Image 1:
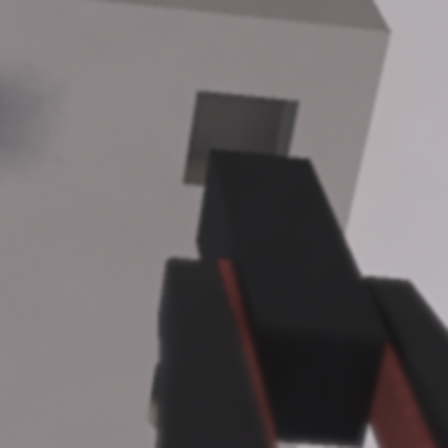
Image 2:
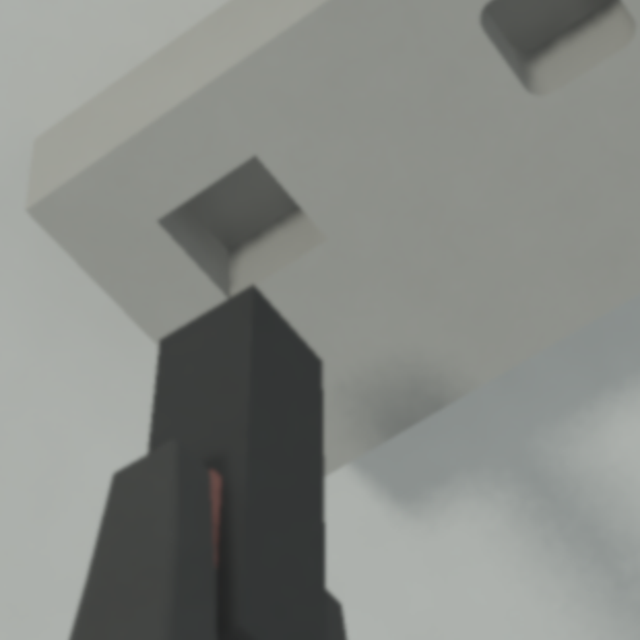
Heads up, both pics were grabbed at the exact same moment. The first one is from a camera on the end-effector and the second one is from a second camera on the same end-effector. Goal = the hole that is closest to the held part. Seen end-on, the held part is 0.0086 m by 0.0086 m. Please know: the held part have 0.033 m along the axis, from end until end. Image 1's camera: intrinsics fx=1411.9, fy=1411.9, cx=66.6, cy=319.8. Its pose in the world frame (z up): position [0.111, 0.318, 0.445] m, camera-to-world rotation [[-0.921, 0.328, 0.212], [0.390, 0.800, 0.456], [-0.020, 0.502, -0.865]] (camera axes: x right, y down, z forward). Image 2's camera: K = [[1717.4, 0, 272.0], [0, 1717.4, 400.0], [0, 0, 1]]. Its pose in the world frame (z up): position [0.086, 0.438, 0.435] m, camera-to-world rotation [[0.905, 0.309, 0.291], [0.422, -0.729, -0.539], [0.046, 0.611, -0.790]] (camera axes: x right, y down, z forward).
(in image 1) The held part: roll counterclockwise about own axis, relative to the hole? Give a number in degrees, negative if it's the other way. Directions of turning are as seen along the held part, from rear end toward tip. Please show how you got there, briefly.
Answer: Across its tip, its midline runs from (202,195) to (301,204)
Matched to the hole, that would run from (202,195) to (301,204)
So it's rolled about 0°
Final answer: 0
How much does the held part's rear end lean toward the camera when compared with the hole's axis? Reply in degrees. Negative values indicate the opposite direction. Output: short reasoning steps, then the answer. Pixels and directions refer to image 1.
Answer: If it were straight, the held part would be seen about 26° from end-on
It's seen about 23° from end-on
Its rear end leans 26 - 23 = 3° toward the camera, so its tip points away from the camera
Final answer: 3
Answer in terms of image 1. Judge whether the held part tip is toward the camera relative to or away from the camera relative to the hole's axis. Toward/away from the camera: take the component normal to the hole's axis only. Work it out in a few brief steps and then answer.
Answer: Image 1: tip at (252,200), hole at (240,143)
Image 2: tip at (241,350), hole at (242,230)
Let g be the gap along the axis, d the offset away from image 1's camera, and s the offset to the right in image 1
s ≈ 0.0 mm
In image 1 it looks 5.0 mm out along the axis: 0.4 g + 0.92 d = 5.0
In image 2 it looks 8.7 mm out along the axis: 0.53 g - 0.69 d - 0.49 s = 8.7
Solving: g = 15.0 mm, d = -1.1 mm
Final answer: toward
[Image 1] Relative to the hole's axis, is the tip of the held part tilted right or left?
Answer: left
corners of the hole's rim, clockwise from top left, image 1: (197,90), (299,100), (281,194), (182,184)
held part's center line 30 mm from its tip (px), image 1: (303,365)
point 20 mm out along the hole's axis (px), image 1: (260,237)
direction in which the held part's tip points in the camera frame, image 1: [0.00, -0.45, 0.89]
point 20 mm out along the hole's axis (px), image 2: (251,381)
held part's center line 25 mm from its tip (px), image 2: (230,595)
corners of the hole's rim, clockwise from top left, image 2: (156,221), (255,154), (327,239), (230,301)
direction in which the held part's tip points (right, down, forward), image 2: [0.01, -0.63, 0.77]
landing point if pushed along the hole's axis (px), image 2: (235,240)
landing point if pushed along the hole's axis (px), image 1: (237,133)
